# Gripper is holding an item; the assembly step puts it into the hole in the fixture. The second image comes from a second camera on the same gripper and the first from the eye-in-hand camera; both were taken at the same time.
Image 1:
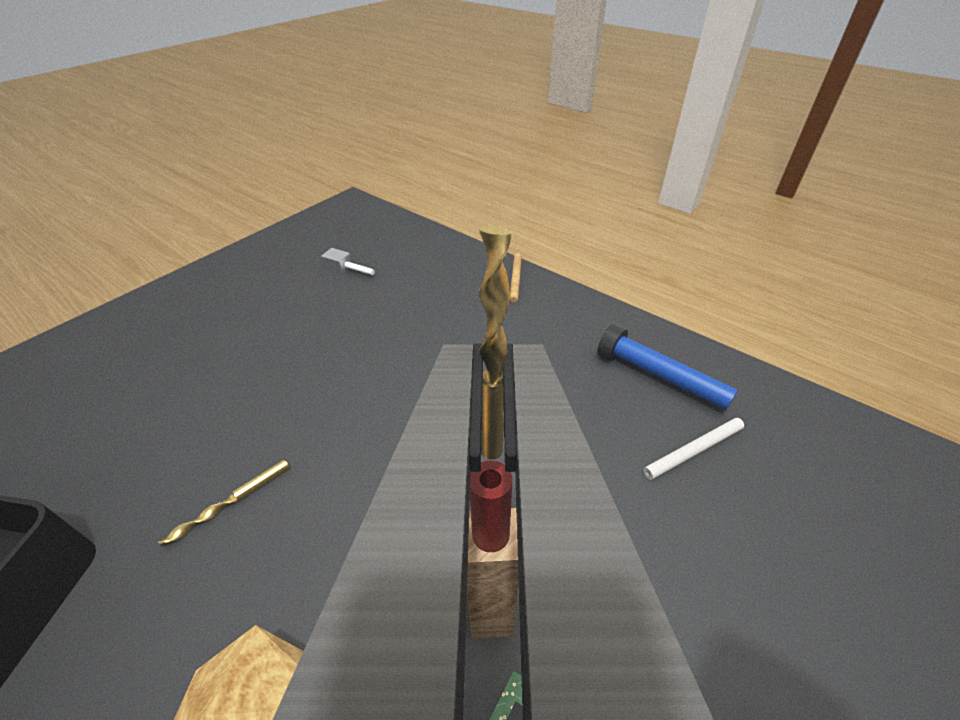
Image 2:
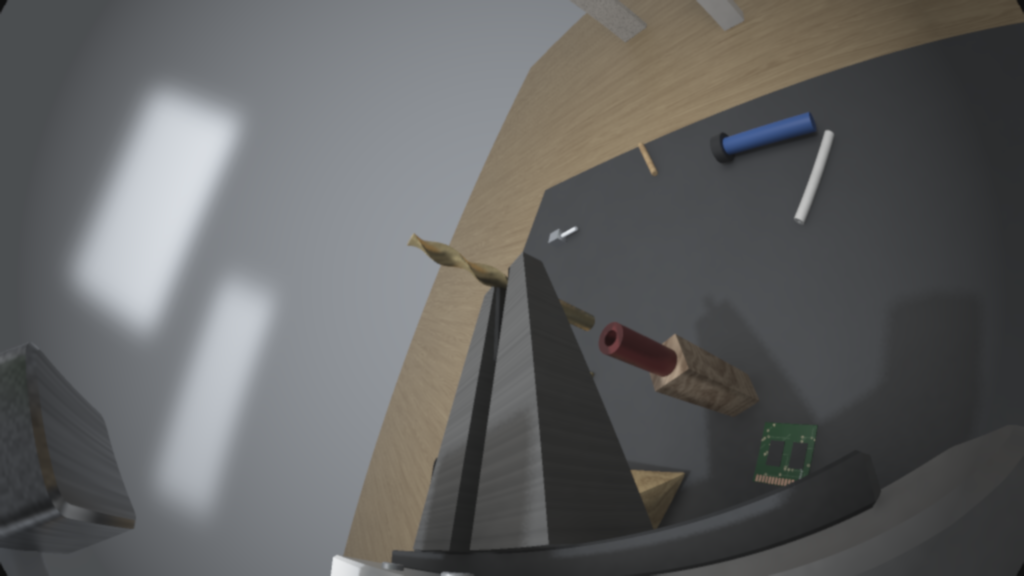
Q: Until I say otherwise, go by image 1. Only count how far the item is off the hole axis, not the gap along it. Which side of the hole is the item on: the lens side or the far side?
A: the far side

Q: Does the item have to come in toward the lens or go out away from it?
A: in

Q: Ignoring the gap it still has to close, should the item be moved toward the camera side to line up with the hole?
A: Yes
